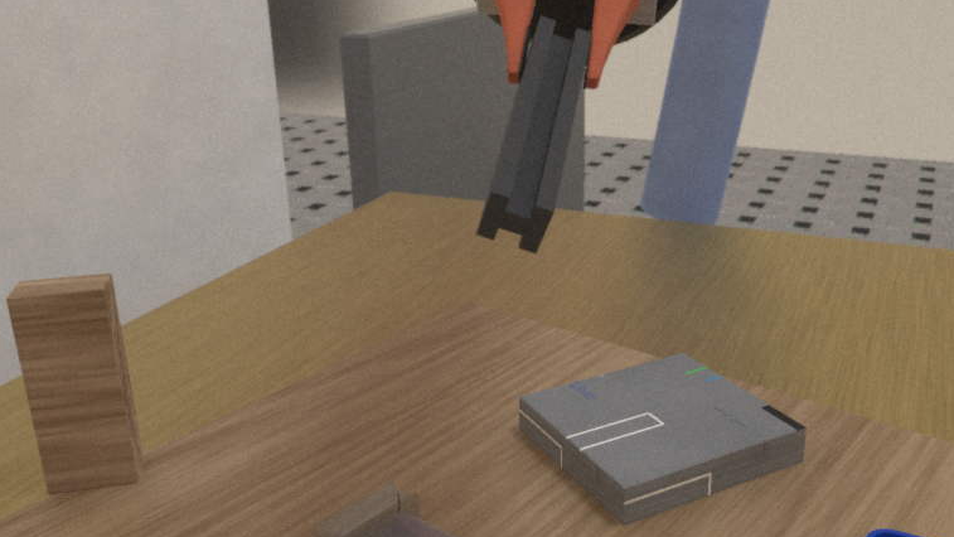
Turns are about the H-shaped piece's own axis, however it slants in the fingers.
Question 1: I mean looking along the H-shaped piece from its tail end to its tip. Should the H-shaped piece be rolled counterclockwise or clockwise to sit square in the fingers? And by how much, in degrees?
16° clockwise
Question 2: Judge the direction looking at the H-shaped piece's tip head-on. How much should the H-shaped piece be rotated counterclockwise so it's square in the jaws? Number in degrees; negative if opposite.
16
